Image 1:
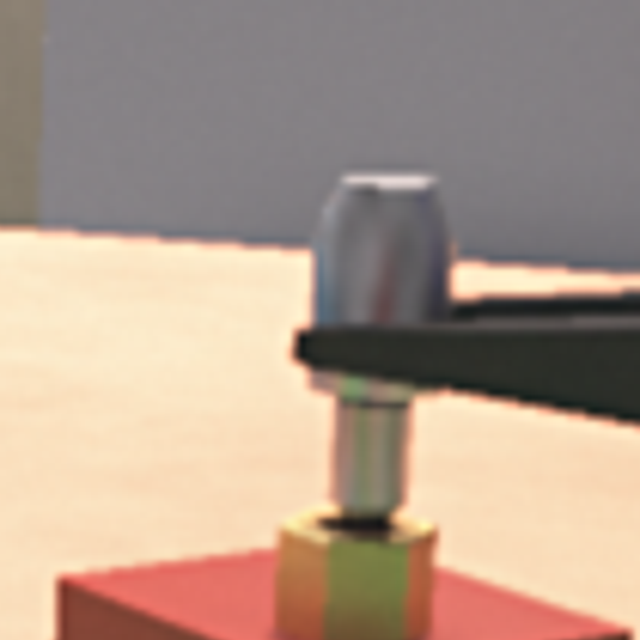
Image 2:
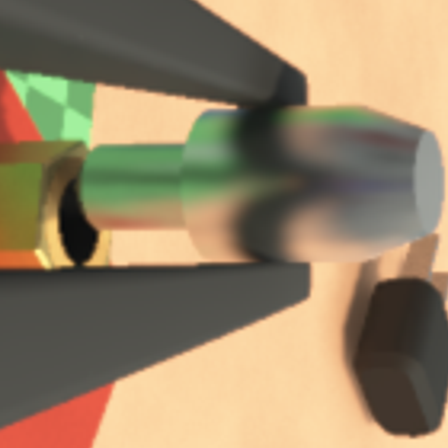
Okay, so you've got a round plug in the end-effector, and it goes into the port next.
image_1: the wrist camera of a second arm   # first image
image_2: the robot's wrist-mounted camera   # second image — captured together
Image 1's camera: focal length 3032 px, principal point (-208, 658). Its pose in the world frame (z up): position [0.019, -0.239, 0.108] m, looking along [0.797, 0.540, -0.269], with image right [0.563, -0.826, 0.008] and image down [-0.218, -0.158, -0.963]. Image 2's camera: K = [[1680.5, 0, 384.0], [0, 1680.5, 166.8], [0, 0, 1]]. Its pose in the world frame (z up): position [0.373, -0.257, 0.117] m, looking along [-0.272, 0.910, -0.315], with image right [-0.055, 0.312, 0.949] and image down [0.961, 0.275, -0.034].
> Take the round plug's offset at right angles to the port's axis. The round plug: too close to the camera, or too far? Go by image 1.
Too close
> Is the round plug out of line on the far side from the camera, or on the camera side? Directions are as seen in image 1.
On the camera side, 4 mm.
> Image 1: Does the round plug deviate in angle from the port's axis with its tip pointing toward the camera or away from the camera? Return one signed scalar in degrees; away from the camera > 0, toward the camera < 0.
-1
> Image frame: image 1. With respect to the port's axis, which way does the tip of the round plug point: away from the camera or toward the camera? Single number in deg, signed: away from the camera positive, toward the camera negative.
-1
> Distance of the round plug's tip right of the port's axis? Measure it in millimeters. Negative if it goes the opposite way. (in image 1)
+1
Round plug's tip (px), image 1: (367, 512)
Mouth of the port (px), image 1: (358, 524)
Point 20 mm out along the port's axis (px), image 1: (368, 349)
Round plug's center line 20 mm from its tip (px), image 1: (378, 335)
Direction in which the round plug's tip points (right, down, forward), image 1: [-0.01, 0.97, 0.25]
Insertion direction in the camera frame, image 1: [-0.01, 0.96, 0.27]
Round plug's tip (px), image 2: (90, 187)
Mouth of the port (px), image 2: (79, 221)
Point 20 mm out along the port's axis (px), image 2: (254, 217)
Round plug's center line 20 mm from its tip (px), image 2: (268, 184)
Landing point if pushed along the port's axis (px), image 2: (71, 187)
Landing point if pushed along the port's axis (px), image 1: (365, 532)
